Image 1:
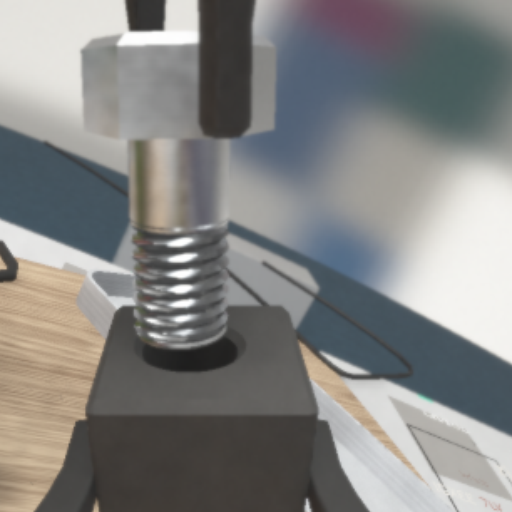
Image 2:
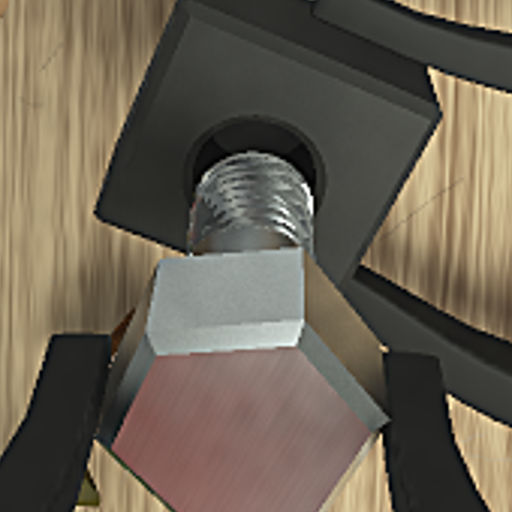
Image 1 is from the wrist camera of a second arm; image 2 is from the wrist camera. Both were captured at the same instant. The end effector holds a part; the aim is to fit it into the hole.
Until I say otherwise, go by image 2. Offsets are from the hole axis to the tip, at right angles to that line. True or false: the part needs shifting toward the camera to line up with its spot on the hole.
True
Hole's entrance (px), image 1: [189, 344]
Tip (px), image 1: [181, 330]
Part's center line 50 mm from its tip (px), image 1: [178, 89]
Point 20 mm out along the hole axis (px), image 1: [189, 256]
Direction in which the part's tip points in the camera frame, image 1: [0.00, 0.87, 0.49]
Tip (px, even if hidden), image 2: [253, 201]
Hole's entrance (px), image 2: [254, 181]
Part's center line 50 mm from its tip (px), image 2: [242, 388]
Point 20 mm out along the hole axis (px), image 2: [250, 241]
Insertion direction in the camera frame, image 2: [0.04, -0.48, 0.88]
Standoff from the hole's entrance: 3.6 mm
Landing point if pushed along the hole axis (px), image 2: [254, 191]
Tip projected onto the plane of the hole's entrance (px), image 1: [181, 345]
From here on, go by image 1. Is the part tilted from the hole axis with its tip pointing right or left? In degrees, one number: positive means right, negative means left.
0
